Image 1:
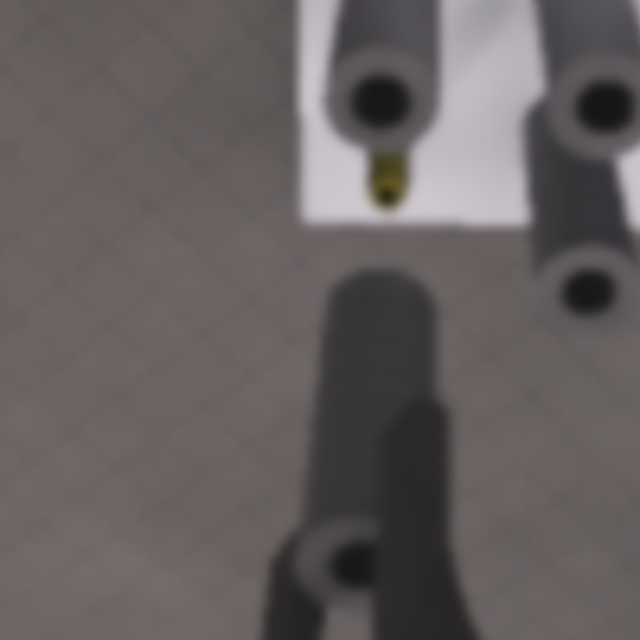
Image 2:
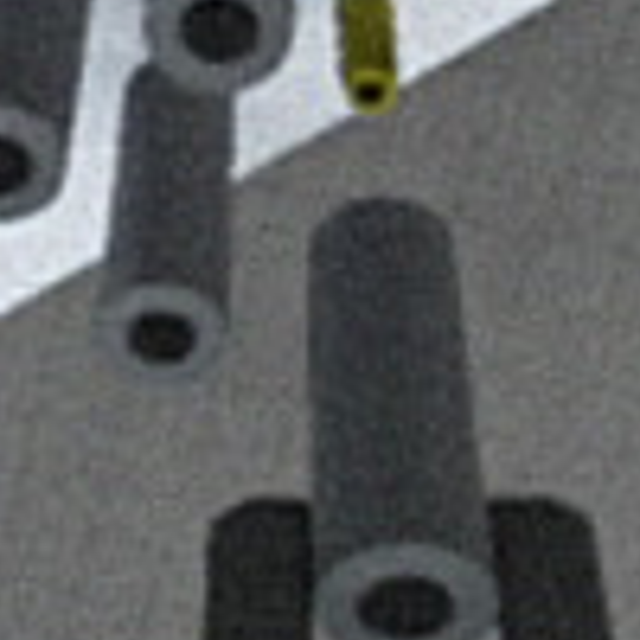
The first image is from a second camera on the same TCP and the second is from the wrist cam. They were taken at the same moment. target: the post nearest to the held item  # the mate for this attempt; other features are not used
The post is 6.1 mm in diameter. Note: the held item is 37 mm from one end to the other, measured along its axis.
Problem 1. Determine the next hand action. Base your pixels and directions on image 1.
It's lined up and straight, so guide it straight on.
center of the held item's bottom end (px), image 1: (380, 312)
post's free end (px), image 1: (387, 197)
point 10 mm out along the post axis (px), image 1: (384, 242)
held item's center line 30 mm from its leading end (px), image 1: (368, 508)
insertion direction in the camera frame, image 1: [0.00, -0.55, 0.84]
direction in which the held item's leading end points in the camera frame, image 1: [0.00, -0.55, 0.83]
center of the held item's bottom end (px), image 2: (379, 253)
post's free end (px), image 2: (370, 92)
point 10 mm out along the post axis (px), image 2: (374, 156)
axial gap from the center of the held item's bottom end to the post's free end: 23.8 mm
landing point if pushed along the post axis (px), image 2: (368, 91)
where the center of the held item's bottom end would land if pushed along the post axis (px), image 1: (388, 196)
